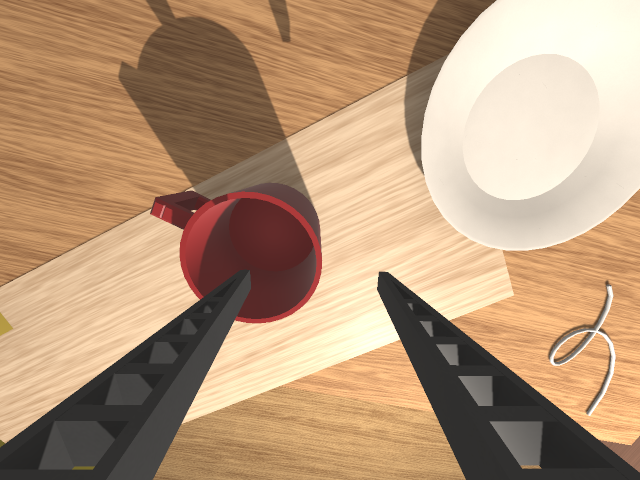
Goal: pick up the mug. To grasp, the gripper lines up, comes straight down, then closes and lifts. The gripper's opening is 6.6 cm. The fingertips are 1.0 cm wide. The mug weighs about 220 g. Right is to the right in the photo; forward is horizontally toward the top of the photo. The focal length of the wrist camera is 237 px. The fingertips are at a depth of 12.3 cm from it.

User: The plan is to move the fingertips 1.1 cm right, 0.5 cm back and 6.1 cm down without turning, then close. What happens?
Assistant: It's held firmly, and lifts cleanly.
